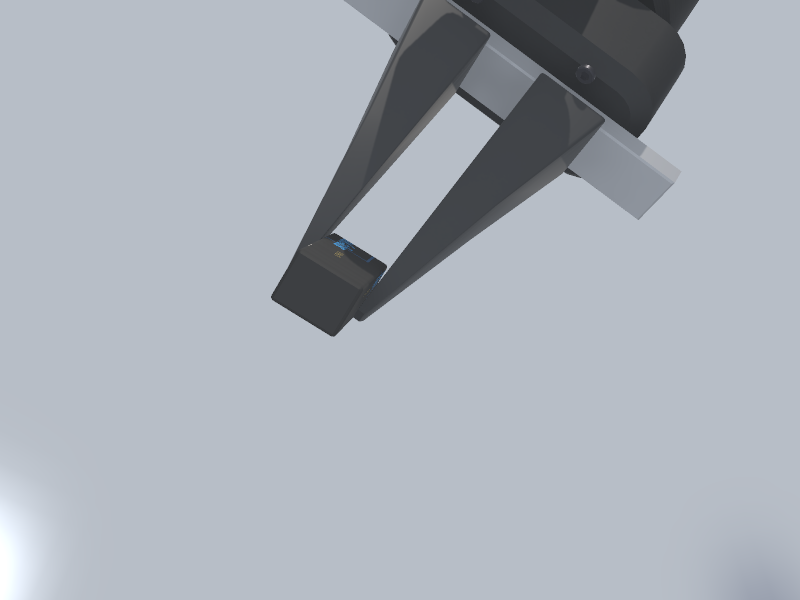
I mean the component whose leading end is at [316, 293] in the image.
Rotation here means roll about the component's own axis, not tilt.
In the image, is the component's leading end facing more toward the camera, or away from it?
Toward
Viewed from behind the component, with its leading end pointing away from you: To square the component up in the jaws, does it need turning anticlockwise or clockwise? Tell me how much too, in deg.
Anticlockwise, 5°
